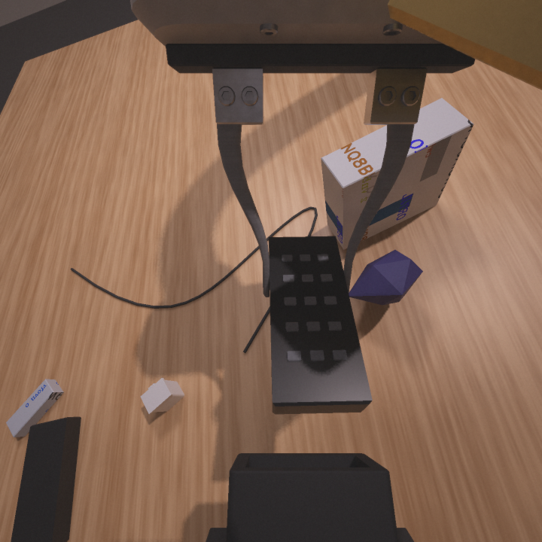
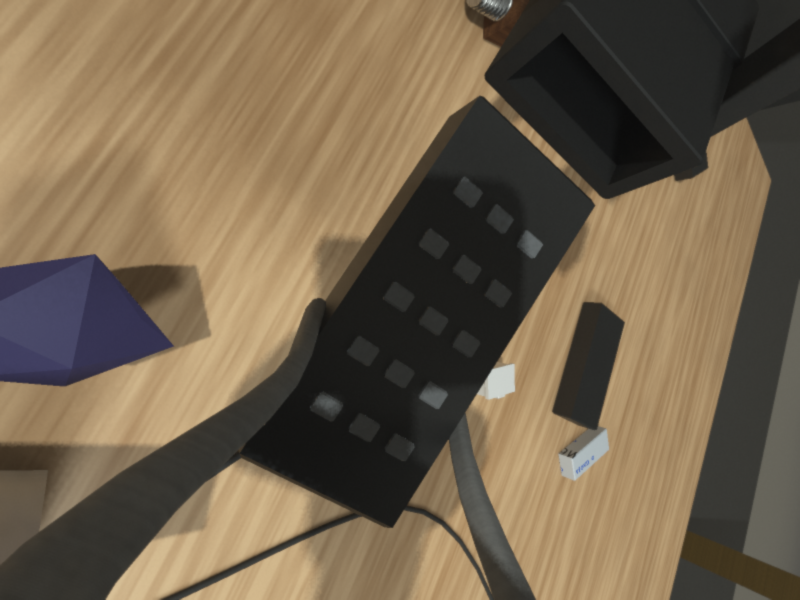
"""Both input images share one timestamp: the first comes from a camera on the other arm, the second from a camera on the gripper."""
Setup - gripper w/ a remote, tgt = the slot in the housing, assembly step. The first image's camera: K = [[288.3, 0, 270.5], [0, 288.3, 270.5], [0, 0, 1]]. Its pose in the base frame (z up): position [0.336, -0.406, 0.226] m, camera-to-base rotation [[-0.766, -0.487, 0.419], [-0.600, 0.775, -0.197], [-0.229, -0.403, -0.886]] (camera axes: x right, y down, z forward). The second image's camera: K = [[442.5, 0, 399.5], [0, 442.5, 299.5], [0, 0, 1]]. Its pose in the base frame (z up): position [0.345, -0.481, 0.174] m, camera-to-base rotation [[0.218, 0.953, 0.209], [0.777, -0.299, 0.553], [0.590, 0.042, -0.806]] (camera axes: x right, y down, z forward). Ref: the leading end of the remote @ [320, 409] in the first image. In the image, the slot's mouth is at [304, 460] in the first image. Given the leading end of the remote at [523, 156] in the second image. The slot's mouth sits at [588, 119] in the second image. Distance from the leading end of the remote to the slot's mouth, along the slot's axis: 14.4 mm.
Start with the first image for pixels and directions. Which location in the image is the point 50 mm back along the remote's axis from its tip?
[306, 292]

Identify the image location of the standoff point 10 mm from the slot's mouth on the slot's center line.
[303, 425]

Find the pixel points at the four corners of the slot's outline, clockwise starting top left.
[249, 455], [355, 455], [370, 467], [245, 467]

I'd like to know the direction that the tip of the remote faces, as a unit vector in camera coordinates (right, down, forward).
[0.02, 0.79, -0.62]

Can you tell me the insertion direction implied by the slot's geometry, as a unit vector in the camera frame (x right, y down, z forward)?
[0.00, 0.92, -0.38]

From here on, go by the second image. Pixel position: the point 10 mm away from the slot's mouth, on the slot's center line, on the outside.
[573, 151]

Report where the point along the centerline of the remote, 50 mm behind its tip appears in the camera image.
[396, 352]

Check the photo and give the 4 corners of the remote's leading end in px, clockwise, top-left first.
[456, 114], [483, 96], [591, 199], [555, 204]

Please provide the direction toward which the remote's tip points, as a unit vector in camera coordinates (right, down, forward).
[0.55, -0.83, 0.08]

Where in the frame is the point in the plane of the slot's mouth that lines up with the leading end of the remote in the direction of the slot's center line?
[547, 111]

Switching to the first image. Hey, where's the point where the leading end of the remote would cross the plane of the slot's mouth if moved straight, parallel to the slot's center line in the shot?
[322, 456]

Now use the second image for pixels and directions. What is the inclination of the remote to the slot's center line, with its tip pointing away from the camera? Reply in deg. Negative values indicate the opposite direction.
-14

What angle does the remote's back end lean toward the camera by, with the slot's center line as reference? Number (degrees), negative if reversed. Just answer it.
-14

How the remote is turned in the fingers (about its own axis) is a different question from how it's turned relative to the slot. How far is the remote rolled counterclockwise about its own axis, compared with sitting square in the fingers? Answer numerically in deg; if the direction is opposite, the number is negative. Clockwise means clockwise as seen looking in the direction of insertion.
0

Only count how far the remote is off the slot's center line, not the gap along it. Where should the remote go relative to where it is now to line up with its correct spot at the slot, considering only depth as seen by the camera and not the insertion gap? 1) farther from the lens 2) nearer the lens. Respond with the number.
2

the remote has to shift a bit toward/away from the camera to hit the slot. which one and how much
toward, 2.2 mm

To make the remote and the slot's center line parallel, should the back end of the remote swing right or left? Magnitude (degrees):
right, 6 degrees

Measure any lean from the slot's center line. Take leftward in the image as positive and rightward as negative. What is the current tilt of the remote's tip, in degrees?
-6°

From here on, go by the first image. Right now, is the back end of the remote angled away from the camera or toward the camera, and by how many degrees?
Away from the camera, 15 degrees

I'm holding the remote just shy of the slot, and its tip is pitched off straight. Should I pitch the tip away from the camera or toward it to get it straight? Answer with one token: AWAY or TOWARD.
AWAY
